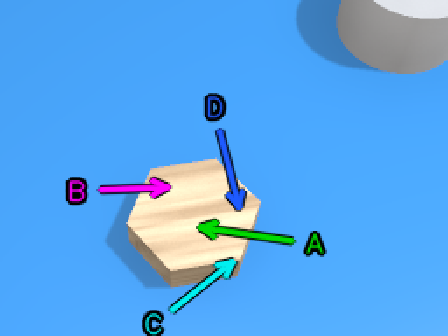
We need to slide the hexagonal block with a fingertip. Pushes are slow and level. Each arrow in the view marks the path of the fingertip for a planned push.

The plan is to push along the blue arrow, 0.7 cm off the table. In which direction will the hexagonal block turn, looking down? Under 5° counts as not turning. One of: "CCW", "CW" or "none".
CW

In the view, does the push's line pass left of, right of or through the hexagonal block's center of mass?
Right of it

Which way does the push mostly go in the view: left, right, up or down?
down

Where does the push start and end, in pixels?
From (219, 131) to (239, 207)
